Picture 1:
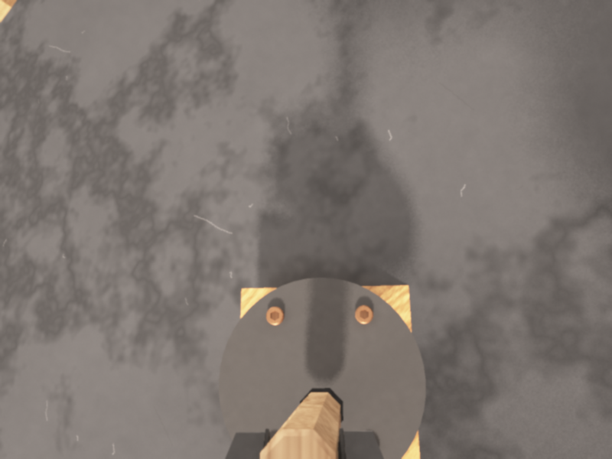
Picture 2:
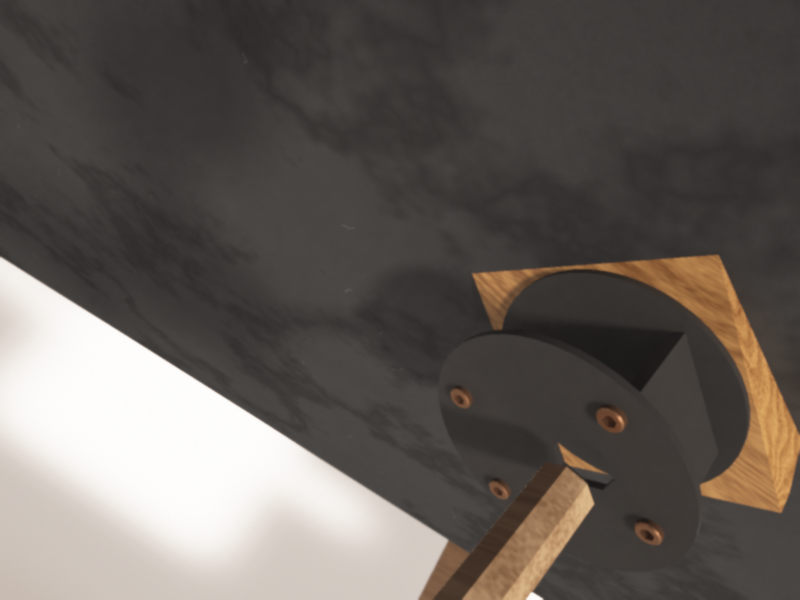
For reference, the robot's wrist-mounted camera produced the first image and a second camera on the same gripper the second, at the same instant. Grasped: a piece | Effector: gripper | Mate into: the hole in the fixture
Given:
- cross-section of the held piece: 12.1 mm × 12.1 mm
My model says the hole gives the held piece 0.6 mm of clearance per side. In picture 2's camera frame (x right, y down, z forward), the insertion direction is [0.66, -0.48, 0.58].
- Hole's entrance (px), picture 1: [321, 410]
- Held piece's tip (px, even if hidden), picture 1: [319, 414]
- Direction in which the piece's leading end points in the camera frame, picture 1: [0.07, 0.26, 0.96]
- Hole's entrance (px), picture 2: [582, 463]
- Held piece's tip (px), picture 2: [567, 484]
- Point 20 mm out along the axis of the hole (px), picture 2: [533, 528]
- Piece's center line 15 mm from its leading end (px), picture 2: [528, 535]
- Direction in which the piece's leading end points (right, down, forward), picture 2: [0.66, -0.47, 0.58]
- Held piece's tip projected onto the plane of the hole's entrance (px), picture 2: [583, 463]
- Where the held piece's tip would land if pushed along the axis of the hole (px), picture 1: [321, 410]
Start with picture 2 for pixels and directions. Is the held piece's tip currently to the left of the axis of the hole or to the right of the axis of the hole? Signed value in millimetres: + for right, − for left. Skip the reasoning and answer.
0.1
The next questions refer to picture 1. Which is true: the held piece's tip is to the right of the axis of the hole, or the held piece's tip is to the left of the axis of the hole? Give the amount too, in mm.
0.1 mm left
